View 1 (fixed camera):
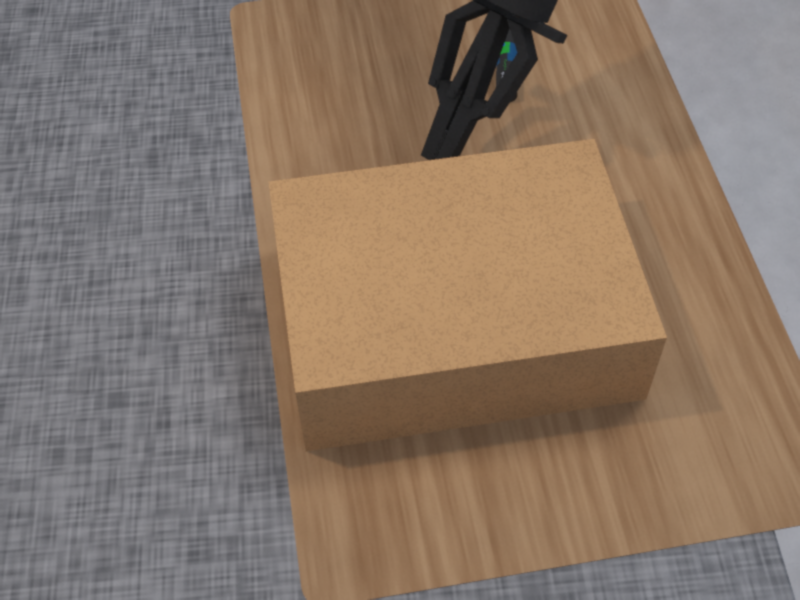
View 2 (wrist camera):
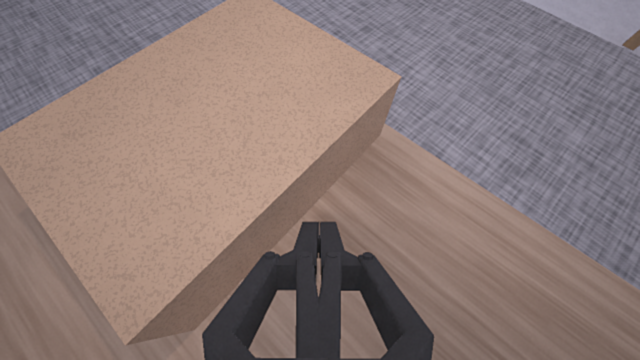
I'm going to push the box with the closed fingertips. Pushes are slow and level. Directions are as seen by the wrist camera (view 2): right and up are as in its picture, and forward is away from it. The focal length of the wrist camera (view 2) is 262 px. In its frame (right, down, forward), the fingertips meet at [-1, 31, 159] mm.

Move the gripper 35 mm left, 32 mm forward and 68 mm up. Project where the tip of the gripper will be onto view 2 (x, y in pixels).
[270, 129]

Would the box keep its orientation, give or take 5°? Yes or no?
No

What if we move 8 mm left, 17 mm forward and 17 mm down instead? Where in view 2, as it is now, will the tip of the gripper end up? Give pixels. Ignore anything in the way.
[308, 251]

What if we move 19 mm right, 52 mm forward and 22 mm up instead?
[342, 190]

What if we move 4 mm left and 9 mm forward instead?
[313, 228]

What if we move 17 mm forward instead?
[319, 225]
